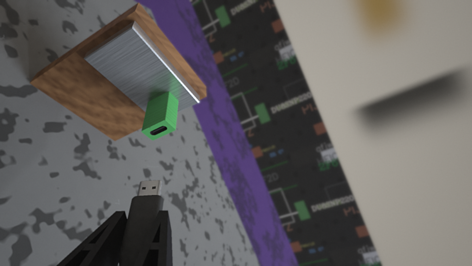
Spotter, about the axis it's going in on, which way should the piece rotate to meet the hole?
Counterclockwise
